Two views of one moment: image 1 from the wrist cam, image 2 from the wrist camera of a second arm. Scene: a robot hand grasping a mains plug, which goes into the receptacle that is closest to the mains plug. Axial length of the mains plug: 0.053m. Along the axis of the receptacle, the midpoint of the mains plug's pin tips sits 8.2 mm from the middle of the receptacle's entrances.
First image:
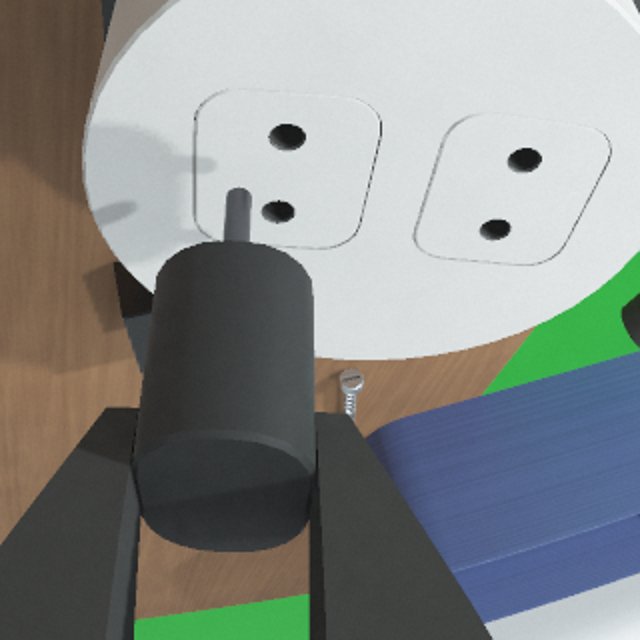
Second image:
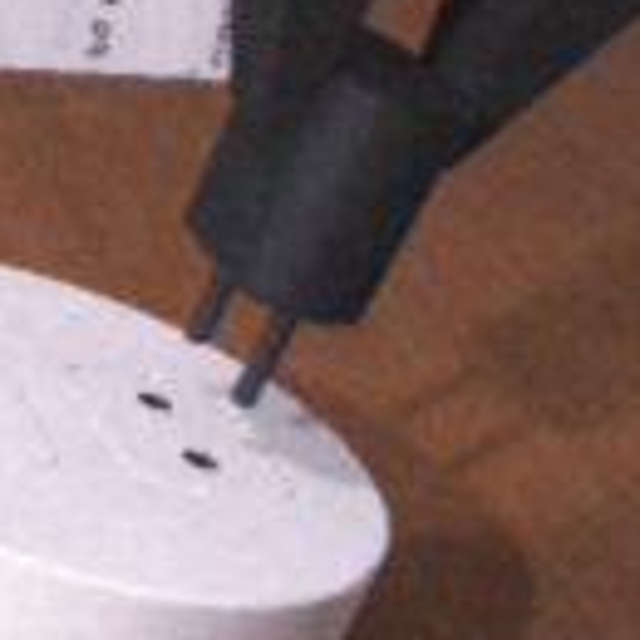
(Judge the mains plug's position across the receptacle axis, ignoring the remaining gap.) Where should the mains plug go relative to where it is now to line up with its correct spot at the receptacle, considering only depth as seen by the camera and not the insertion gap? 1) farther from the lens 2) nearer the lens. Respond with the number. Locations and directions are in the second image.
2
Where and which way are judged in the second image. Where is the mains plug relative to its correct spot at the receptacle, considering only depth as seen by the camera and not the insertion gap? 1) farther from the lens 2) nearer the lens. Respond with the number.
1
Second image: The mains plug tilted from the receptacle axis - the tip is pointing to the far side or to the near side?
far side
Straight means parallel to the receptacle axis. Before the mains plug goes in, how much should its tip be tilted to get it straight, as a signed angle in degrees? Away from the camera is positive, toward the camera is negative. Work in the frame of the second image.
-3°
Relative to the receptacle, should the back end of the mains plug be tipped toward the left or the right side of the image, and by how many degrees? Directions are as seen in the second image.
Toward the left side, 3 degrees
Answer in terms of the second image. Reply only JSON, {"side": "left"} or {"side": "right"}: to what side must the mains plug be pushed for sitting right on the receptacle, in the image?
{"side": "left"}
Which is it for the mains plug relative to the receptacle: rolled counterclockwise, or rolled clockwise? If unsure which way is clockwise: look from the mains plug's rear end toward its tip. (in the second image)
counterclockwise
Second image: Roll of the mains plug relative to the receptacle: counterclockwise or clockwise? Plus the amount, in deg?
counterclockwise, 2°
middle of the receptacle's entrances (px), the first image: (282, 176)
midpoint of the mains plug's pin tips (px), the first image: (238, 234)
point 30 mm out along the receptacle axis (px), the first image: (282, 311)
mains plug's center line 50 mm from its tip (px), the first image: (224, 483)
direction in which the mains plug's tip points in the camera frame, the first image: [0.03, -0.84, 0.54]
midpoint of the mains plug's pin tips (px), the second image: (217, 370)
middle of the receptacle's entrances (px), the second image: (177, 430)
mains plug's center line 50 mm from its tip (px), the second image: (364, 78)
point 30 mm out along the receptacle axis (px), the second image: (251, 257)
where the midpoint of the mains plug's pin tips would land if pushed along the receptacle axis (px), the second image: (197, 414)
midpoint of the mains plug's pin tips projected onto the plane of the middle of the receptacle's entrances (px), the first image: (240, 201)
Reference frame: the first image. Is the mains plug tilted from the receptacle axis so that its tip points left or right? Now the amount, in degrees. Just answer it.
0°
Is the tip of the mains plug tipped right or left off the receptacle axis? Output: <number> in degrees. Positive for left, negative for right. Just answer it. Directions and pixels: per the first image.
0
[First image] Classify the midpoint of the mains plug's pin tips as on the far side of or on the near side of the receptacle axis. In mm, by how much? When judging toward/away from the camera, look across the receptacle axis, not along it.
far side, 6.8 mm
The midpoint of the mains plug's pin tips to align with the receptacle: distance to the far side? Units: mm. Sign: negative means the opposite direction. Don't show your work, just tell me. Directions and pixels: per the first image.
-6.8
